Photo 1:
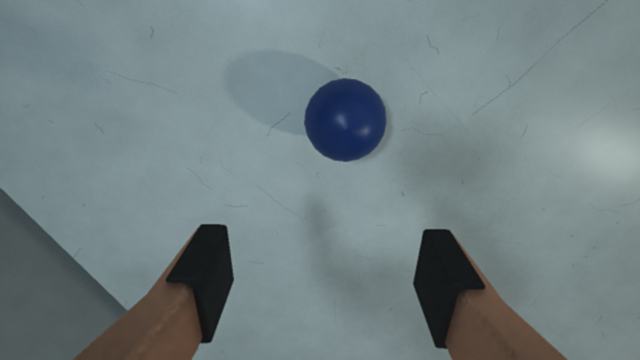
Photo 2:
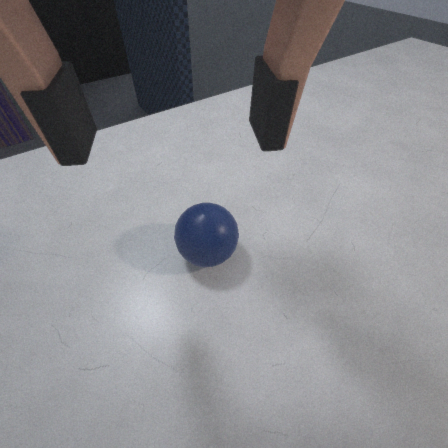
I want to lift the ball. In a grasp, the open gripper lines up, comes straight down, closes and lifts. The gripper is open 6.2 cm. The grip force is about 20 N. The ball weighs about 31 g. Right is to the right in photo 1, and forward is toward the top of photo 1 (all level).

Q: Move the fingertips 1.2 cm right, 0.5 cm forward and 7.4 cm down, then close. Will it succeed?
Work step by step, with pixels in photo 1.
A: Open fingertips: (289, 158) and (403, 161)
Their height above the table: 4.0 cm
Way in: clear.
The fingers overlap it by 0.5 cm from their tips.
They meet a corner or a slope.
That's too steep for friction to hold.
Answer: No.
